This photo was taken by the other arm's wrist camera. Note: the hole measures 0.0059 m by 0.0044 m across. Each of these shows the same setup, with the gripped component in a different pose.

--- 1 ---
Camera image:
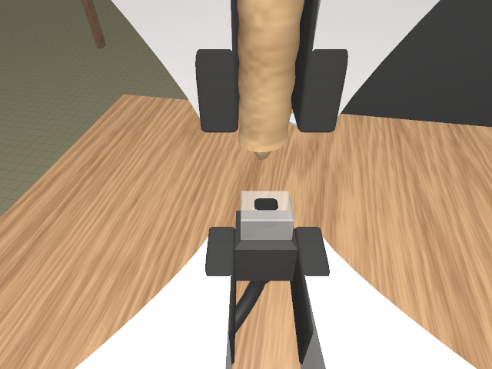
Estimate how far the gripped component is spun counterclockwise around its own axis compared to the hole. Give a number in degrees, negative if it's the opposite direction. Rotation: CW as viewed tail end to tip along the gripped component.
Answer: +31.6
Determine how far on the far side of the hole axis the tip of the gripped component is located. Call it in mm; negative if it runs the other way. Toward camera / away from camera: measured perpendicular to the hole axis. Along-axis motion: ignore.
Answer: +6
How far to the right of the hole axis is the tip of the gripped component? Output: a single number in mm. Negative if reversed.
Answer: -2
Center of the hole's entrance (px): (266, 204)
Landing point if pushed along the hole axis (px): (261, 188)
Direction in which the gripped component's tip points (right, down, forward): [-0.01, 0.74, 0.68]

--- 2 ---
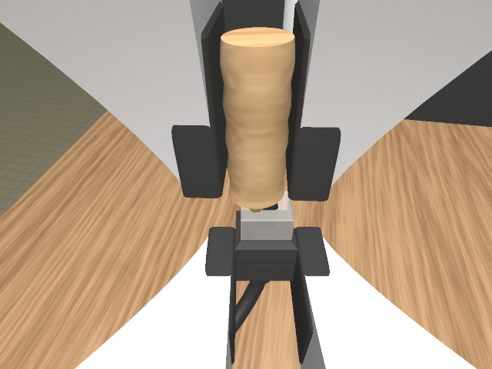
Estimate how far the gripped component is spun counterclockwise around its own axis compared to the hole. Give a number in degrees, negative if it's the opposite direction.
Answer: +5.5
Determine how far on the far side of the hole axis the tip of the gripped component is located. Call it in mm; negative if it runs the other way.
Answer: -5
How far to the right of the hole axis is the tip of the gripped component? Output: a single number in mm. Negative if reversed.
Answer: -2
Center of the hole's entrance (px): (266, 204)
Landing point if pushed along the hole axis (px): (256, 217)
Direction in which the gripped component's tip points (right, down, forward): [0.02, 0.75, 0.66]

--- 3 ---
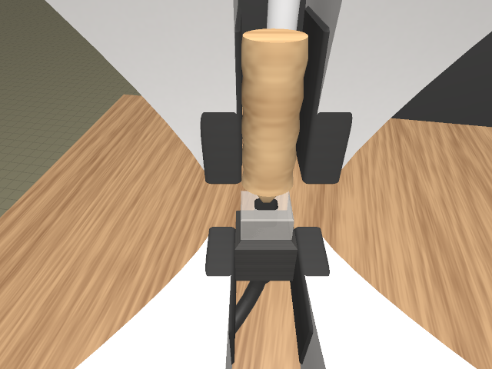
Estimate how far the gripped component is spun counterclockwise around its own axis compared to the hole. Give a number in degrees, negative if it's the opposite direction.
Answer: 0.0
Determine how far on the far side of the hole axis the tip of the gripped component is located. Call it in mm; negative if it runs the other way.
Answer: 0
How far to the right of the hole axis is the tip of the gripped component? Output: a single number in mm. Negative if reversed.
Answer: 0
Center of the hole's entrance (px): (266, 204)
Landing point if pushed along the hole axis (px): (266, 204)
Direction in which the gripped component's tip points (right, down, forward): [0.00, 0.79, 0.62]

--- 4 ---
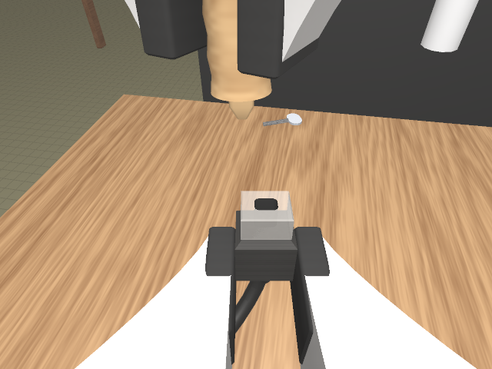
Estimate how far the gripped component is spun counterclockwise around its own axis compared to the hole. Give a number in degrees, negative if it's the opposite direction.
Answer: -2.1
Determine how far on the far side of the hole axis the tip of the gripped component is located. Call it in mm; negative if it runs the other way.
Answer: +3
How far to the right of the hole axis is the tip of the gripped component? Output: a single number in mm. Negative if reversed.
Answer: -6
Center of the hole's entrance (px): (266, 204)
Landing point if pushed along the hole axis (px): (243, 197)
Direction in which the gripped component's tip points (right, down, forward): [0.03, 0.79, 0.62]

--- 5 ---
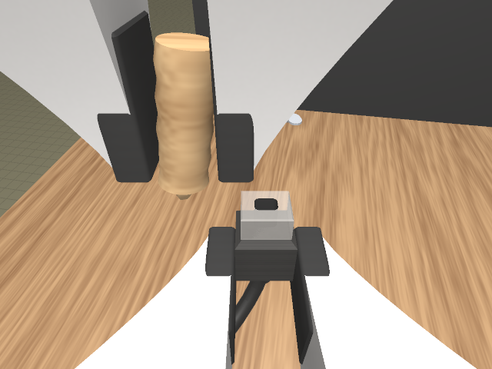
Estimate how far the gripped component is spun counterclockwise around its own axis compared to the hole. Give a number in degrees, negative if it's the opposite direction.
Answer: +22.7
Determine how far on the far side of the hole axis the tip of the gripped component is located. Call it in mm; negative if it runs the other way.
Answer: +4
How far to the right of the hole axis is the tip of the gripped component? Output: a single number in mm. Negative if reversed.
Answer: -21
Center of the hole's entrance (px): (266, 204)
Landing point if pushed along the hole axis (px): (183, 198)
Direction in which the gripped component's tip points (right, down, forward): [-0.15, 0.76, 0.63]

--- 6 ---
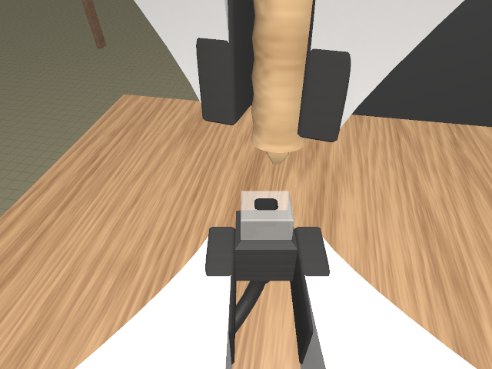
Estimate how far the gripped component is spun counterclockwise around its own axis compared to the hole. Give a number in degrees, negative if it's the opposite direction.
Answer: -0.1
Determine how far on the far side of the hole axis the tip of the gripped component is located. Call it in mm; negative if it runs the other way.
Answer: +3
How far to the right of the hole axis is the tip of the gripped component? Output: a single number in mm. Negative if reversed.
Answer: +2
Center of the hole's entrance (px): (266, 204)
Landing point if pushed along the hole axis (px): (274, 196)
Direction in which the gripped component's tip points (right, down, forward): [0.00, 0.79, 0.61]

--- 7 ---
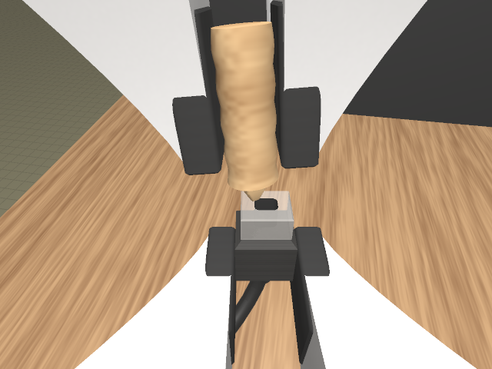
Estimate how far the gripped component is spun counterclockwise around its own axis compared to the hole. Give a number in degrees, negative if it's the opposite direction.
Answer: +29.6
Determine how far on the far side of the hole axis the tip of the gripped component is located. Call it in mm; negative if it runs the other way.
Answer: -1
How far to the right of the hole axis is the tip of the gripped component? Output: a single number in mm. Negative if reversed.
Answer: -3
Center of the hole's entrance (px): (266, 204)
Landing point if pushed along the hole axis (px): (254, 206)
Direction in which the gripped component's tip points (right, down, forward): [0.08, 0.85, 0.52]

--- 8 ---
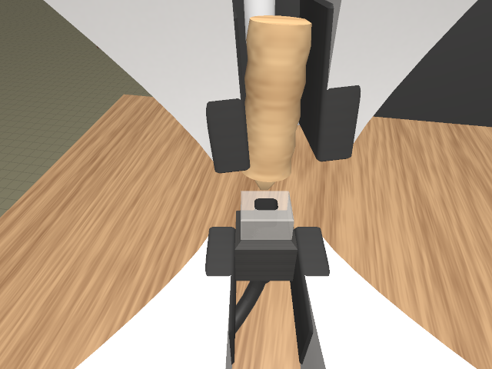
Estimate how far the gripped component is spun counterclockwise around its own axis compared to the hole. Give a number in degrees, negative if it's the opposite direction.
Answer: -1.2
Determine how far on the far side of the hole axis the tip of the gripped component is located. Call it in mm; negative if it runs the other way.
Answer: +3
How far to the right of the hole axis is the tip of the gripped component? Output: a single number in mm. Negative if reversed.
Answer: -1
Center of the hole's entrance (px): (266, 204)
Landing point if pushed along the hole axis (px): (263, 197)
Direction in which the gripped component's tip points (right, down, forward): [-0.05, 0.81, 0.59]
